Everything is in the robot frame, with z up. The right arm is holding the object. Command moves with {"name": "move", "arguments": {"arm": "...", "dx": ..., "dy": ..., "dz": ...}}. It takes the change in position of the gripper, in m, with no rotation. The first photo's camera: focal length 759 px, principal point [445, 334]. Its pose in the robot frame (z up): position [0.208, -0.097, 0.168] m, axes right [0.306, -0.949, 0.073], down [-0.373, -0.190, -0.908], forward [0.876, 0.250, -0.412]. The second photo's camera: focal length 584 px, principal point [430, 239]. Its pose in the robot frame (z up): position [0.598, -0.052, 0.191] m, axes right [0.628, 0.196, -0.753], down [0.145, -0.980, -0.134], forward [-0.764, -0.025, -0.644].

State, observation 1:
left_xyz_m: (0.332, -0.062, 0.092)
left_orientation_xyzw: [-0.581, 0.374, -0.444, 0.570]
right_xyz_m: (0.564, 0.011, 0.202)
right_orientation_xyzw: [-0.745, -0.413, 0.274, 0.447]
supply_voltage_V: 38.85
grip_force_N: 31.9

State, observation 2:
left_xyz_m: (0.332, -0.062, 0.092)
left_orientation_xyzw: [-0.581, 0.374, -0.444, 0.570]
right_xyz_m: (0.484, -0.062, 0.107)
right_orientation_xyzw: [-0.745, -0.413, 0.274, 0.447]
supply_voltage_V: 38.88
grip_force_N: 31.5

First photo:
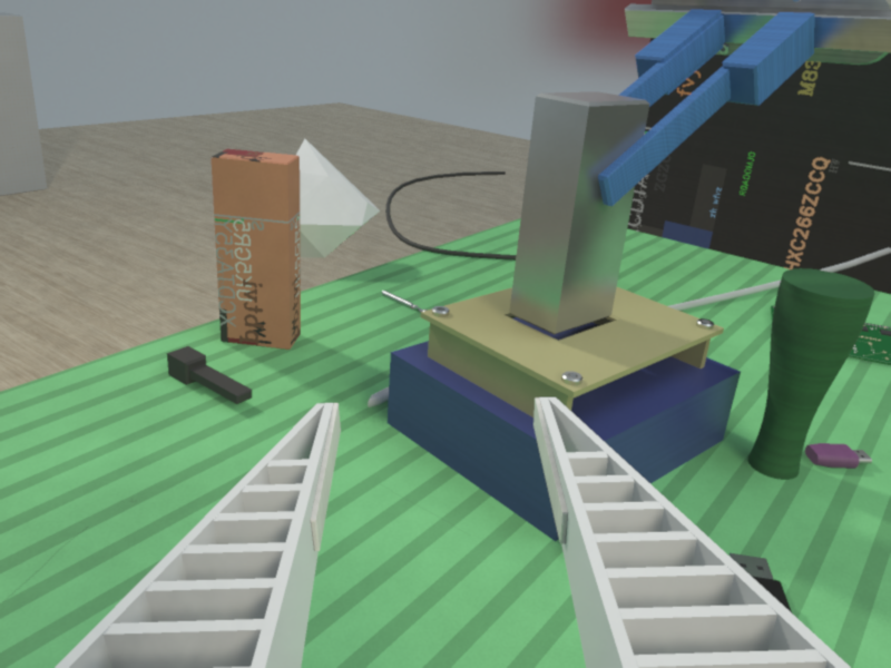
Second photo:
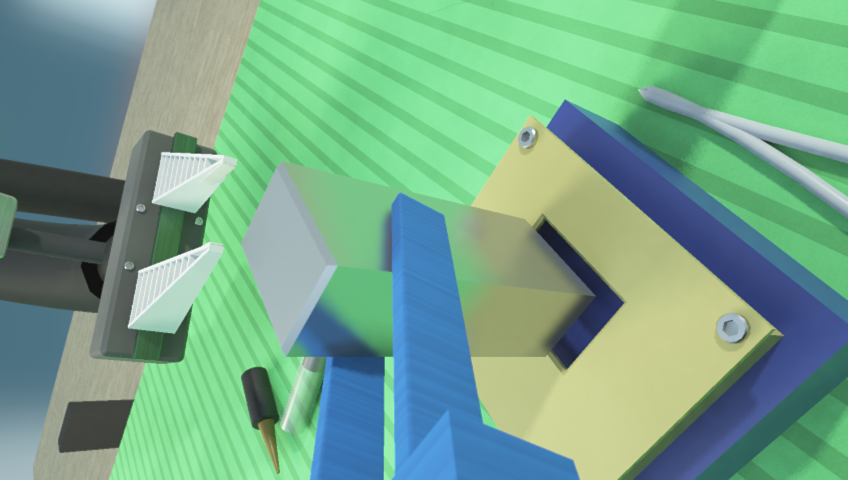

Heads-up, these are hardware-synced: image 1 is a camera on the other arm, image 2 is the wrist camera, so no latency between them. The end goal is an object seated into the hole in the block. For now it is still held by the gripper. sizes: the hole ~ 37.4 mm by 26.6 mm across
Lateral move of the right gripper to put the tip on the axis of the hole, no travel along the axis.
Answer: {"name": "move", "arguments": {"arm": "right", "dx": 0.004, "dy": -0.001, "dz": 0.000}}
